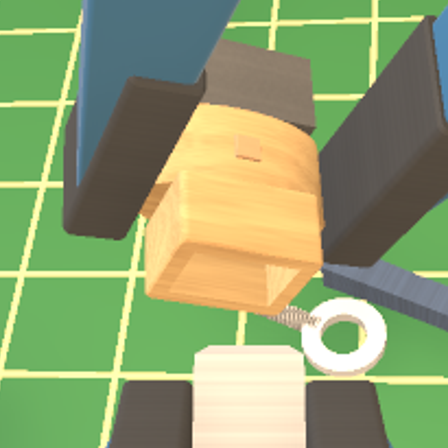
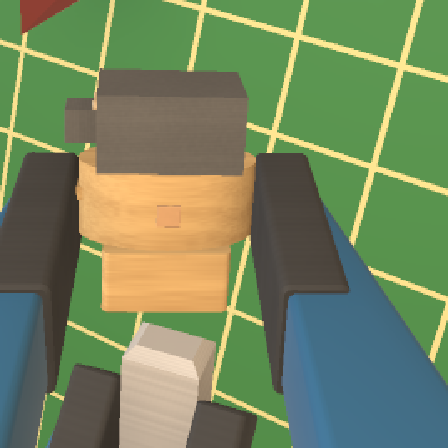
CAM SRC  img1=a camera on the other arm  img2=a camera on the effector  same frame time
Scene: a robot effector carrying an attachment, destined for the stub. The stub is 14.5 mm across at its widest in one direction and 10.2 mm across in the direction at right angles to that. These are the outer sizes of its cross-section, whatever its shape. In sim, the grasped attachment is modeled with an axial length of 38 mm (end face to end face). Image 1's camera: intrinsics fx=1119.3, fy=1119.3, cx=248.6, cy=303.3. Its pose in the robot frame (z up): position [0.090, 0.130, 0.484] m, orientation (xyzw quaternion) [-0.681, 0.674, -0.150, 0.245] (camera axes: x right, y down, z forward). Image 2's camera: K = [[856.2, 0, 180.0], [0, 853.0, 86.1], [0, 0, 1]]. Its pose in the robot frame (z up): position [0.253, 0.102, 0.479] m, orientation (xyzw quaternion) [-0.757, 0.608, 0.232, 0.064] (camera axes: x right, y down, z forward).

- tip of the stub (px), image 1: [249, 353]
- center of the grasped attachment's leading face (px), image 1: [233, 281]
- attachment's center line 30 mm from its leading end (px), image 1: [225, 111]
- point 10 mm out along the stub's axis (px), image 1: [249, 285]
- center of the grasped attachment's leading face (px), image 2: [162, 286]
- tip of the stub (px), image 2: [170, 341]
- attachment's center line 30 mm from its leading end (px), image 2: [169, 128]
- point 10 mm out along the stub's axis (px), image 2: [172, 297]
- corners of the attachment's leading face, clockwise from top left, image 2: [103, 261], [217, 262], [227, 313], [101, 313]
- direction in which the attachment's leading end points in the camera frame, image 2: [-0.04, 0.95, 0.31]
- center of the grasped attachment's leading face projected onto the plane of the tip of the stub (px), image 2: [160, 335]
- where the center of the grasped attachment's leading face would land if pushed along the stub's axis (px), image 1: [232, 355]

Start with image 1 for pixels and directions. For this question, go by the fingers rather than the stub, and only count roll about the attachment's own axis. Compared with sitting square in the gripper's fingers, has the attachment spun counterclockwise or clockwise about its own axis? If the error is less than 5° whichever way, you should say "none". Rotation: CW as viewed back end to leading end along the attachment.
none

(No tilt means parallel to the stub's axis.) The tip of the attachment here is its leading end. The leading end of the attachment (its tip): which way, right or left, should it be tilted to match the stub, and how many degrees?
Left, 3°

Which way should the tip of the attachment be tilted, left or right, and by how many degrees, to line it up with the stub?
Left, 3 degrees

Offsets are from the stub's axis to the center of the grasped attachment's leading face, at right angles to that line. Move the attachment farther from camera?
No

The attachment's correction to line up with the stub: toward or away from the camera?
Toward

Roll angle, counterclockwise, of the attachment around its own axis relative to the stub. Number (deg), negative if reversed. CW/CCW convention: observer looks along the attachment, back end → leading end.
+22

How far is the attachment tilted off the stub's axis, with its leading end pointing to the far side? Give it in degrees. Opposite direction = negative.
-6

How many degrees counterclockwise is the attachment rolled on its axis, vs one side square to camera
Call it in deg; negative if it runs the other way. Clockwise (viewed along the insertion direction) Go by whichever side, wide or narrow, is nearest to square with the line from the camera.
+23

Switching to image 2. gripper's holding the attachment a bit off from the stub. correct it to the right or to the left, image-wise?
to the right

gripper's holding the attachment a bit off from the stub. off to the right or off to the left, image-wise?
to the left
